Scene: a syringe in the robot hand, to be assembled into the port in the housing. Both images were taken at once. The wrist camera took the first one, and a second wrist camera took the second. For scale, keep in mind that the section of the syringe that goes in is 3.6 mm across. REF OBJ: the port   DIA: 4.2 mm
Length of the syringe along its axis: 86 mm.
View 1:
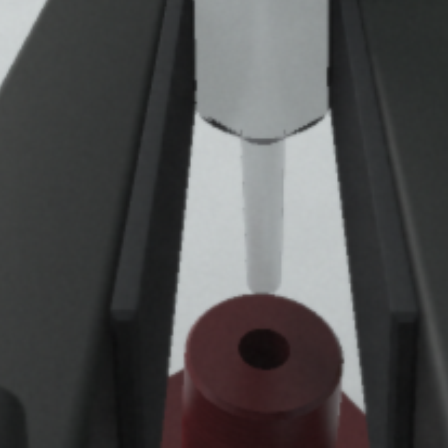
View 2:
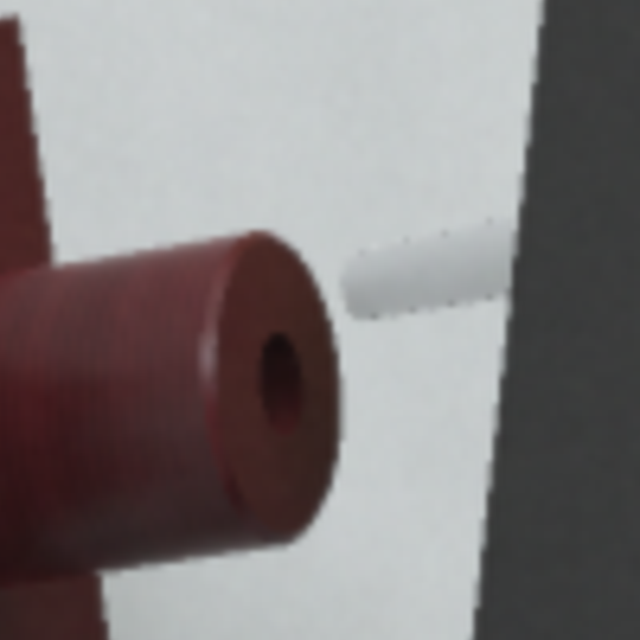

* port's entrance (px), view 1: (264, 348)
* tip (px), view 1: (263, 282)
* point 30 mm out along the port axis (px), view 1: (284, 9)
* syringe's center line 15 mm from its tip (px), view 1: (262, 123)
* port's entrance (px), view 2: (281, 384)
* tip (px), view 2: (356, 287)
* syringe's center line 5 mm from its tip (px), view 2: (461, 266)
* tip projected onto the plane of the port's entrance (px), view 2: (291, 298)
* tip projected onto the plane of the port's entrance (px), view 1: (262, 312)

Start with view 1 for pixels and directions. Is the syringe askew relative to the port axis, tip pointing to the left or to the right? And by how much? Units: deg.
right, 3 degrees

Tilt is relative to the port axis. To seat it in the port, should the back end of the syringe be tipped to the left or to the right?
right

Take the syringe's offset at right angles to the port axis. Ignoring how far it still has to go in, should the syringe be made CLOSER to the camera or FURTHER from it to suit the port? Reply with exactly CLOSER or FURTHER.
CLOSER

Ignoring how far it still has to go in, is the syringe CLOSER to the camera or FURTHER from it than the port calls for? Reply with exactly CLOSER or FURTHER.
FURTHER

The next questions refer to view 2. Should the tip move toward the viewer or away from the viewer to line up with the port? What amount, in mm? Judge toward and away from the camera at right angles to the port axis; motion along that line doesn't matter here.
toward, 2 mm

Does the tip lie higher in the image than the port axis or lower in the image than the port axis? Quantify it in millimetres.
higher, 3 mm

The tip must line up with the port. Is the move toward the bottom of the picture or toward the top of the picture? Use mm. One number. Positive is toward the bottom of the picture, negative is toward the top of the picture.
+3
